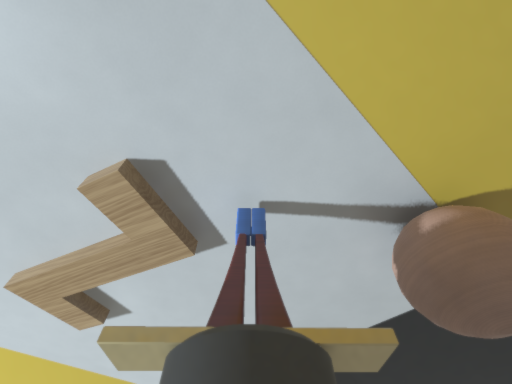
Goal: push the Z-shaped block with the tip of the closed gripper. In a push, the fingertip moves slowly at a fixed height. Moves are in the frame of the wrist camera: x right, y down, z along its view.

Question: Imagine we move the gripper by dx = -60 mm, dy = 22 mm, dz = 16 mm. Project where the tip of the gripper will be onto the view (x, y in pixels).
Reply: [161, 244]

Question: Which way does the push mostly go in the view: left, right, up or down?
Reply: left

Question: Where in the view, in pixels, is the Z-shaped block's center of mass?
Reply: [97, 265]

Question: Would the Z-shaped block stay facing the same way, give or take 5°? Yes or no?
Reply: Yes

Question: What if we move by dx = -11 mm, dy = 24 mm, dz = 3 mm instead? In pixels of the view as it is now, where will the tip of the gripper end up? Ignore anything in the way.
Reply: [233, 252]
